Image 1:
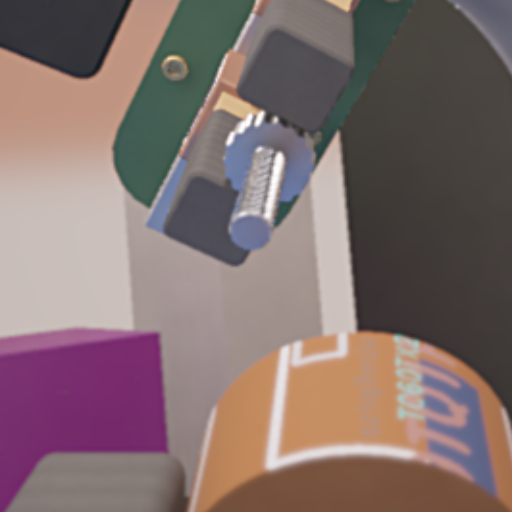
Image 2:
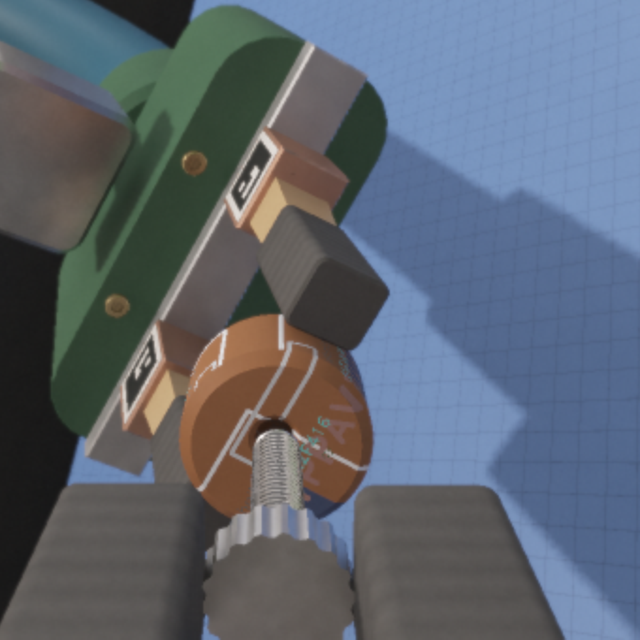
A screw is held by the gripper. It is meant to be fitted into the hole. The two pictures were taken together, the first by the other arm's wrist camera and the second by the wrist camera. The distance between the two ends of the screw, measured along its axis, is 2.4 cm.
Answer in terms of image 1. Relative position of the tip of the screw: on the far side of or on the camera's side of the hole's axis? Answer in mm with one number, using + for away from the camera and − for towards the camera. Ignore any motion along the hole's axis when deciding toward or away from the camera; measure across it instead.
-4.5

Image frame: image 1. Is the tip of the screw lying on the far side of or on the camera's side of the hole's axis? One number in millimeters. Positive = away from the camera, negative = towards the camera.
-4.5

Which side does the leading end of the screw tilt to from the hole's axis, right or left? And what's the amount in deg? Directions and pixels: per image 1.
Left, 1°

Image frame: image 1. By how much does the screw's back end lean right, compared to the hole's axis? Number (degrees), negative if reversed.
1

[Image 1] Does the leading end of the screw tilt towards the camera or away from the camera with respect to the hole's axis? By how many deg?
Towards, 1°

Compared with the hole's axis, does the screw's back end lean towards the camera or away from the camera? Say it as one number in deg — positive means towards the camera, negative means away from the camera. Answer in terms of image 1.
-1

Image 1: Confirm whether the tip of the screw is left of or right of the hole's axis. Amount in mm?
Left, 12.1 mm

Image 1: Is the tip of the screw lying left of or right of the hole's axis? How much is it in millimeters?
Left, 12.1 mm
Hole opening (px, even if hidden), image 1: (350, 443)
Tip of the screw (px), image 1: (250, 232)
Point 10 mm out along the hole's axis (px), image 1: (351, 374)
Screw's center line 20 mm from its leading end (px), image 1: (268, 163)
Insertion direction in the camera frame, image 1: [0.00, 0.41, -0.91]
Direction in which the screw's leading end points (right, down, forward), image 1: [-0.01, 0.39, -0.92]
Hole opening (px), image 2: (274, 439)
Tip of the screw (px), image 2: (276, 450)
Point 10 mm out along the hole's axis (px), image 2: (274, 476)
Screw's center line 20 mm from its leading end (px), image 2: (278, 570)
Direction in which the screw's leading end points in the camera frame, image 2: [0.02, -0.21, 0.98]
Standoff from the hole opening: 28.5 mm
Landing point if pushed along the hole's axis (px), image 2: (276, 349)
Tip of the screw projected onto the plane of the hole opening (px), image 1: (214, 387)

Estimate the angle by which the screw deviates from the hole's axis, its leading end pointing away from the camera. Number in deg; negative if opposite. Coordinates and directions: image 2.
-1
